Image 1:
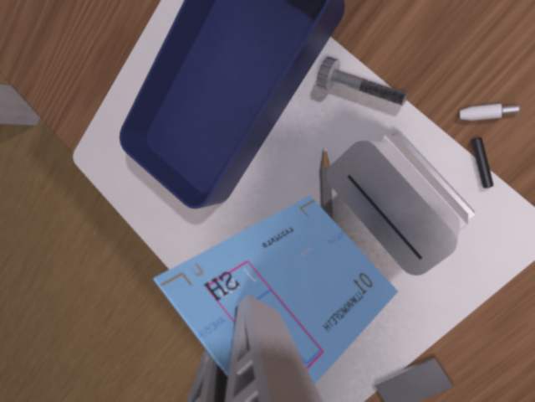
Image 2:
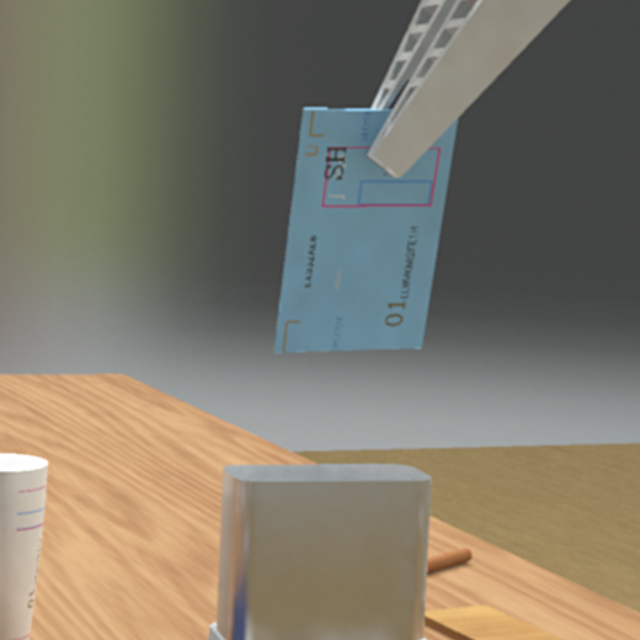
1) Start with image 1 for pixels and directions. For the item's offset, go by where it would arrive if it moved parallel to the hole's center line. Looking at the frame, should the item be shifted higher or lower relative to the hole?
Higher

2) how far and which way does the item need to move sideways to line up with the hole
5 mm right

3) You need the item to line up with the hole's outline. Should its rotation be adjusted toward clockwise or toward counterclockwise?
It should be adjusted toward clockwise.

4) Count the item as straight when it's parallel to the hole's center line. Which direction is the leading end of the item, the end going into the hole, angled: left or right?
right

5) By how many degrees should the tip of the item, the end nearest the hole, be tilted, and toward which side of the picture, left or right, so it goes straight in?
14° to the left

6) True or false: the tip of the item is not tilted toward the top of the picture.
False

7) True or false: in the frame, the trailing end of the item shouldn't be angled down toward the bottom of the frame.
True
